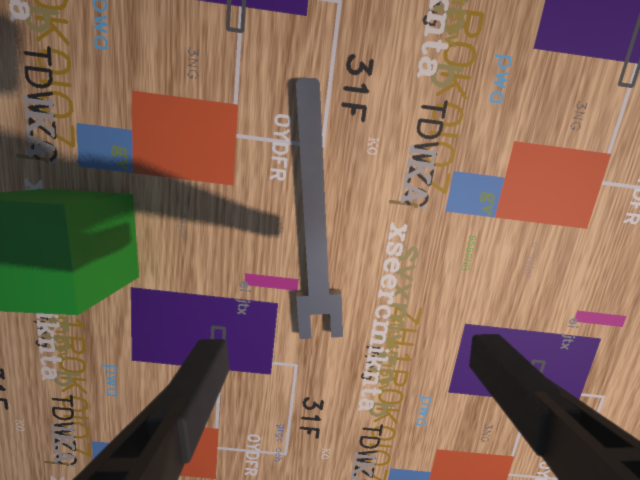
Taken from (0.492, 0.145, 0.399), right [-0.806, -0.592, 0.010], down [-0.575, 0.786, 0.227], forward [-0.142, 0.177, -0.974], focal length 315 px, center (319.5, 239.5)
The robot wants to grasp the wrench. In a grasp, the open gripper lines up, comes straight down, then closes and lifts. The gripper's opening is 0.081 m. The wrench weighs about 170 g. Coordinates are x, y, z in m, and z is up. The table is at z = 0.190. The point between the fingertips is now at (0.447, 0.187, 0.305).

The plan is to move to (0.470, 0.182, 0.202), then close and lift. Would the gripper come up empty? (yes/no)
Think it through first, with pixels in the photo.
Open fingertips: (247, 236) and (374, 234)
Their height above the table: 0.012 m
Way in: clear.
Between the pads: nothing. They close 0.003 m short of it.
Answer: yes

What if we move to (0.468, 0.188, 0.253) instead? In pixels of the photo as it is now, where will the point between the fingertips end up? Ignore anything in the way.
(303, 269)

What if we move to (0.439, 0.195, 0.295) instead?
(352, 363)

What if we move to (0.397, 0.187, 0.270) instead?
(427, 365)

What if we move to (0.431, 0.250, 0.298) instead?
(284, 478)
